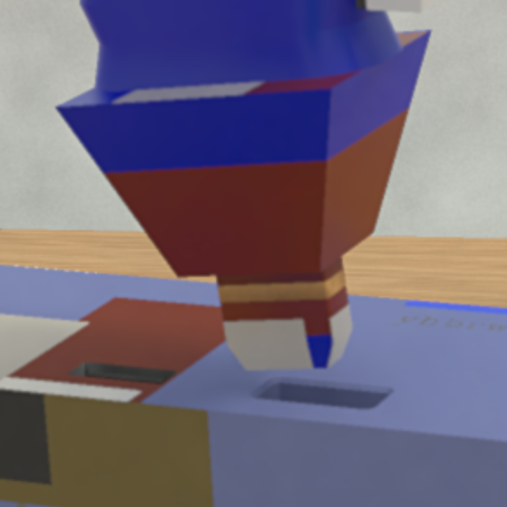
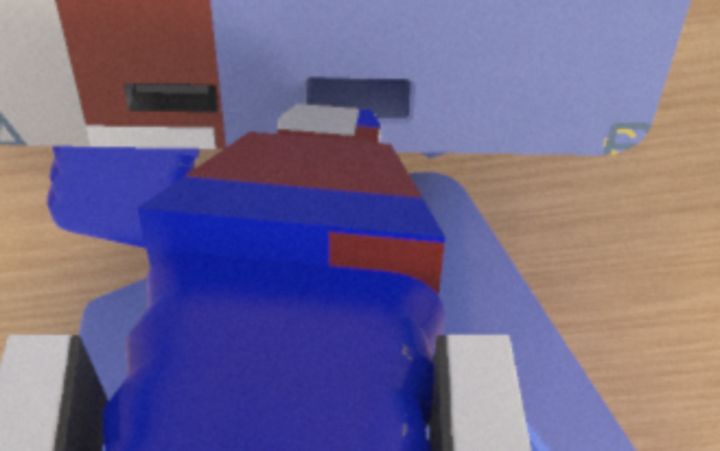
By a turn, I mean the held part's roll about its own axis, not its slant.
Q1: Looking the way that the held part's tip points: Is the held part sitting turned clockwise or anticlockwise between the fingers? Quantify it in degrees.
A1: 0°
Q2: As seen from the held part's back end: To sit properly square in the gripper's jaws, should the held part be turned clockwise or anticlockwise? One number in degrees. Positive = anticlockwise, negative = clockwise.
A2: 0
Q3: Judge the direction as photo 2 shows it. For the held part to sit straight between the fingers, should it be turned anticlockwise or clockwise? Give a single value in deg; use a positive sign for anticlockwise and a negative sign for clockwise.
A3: 0
